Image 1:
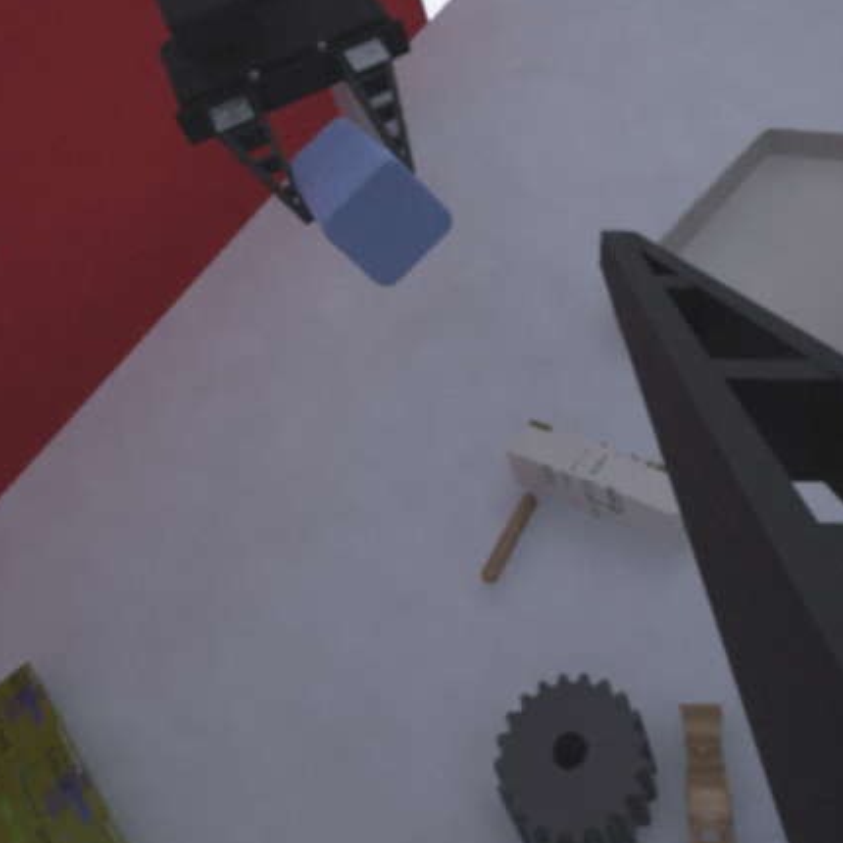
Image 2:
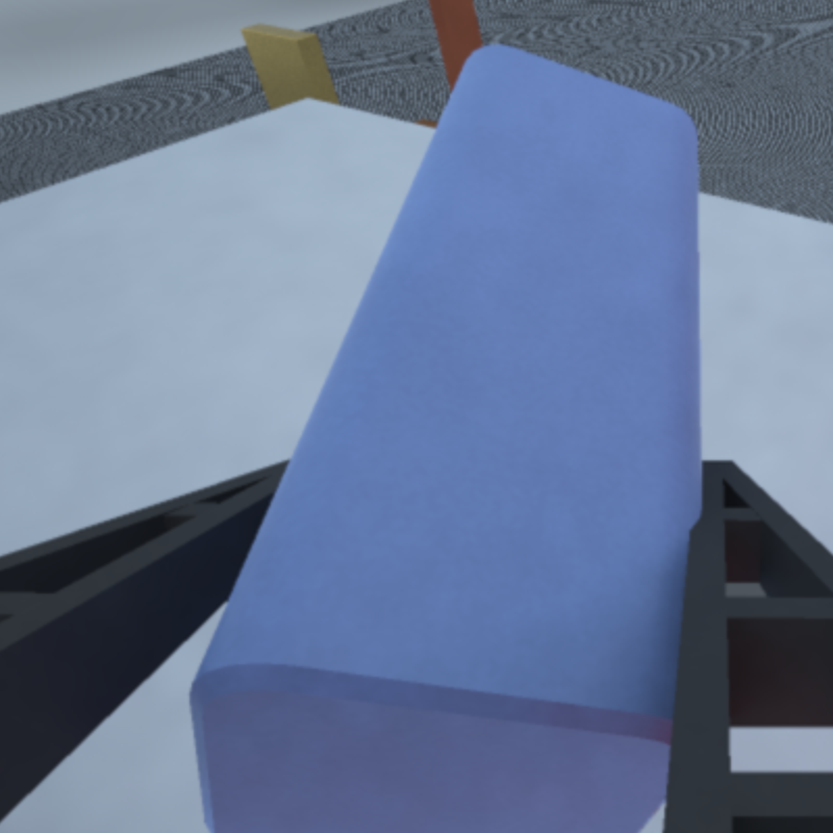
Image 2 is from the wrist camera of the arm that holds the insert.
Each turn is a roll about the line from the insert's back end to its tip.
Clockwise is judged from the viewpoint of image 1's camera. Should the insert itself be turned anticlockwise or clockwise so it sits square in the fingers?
clockwise

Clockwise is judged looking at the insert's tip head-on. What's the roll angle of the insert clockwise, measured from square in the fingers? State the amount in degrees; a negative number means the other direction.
-20
